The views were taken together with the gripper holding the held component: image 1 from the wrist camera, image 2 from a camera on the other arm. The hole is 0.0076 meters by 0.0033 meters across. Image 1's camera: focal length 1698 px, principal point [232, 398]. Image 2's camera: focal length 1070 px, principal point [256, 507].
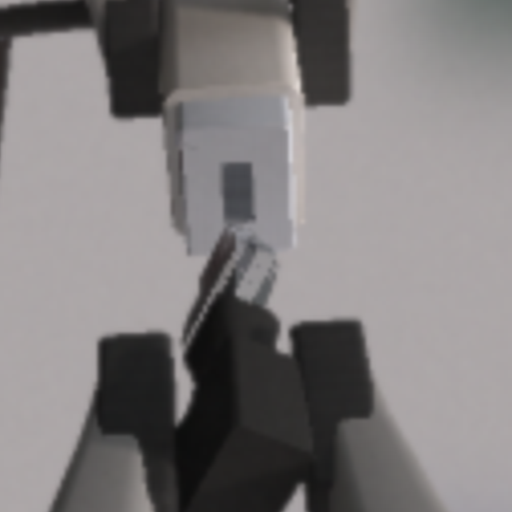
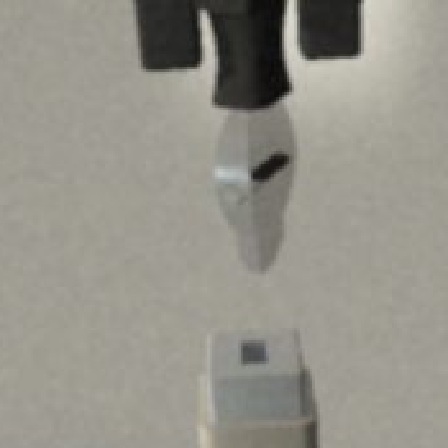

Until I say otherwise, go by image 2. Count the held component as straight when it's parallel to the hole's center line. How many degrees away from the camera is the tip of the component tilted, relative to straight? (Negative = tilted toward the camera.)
7.7°
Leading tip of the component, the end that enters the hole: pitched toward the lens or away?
Away
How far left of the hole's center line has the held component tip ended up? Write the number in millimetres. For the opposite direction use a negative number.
-2
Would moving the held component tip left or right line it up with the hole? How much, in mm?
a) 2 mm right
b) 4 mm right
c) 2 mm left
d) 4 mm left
c
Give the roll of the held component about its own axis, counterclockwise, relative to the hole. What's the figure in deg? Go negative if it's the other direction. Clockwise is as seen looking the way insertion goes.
-29.0
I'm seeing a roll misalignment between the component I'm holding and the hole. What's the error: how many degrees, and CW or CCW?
29.0° CW
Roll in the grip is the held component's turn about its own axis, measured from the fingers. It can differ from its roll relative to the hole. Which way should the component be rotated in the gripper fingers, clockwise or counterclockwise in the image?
Counterclockwise
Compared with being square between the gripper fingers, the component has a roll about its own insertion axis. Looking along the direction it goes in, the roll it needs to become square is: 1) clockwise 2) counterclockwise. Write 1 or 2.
2
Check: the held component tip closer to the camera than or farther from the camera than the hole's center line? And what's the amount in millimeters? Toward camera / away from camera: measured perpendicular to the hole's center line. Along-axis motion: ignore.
closer, 2 mm
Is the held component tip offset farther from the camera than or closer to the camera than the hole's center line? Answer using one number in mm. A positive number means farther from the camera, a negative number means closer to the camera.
-2
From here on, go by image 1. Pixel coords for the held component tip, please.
[224, 241]
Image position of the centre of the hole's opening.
[238, 193]
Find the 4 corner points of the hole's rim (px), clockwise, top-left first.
[220, 163], [252, 161], [255, 221], [224, 224]
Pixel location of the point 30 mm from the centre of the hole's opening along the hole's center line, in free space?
[252, 370]
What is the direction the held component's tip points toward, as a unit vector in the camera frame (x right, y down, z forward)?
[-0.03, -0.53, 0.85]
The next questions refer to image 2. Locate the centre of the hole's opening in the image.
[253, 351]
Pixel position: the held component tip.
[262, 268]
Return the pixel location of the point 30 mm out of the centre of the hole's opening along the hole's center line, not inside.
[237, 104]
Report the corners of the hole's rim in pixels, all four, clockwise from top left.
[240, 341], [265, 340], [268, 362], [241, 364]
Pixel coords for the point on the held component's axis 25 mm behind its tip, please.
[250, 51]
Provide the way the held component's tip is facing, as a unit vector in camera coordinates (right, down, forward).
[0.06, 0.78, 0.62]
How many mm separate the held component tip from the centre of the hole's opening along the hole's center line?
11 mm
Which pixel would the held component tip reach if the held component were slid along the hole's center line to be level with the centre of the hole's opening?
[267, 356]
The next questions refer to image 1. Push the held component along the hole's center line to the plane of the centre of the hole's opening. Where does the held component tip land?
[220, 180]
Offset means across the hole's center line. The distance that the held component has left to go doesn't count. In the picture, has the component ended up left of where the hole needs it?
Yes
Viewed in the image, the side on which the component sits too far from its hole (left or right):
Left
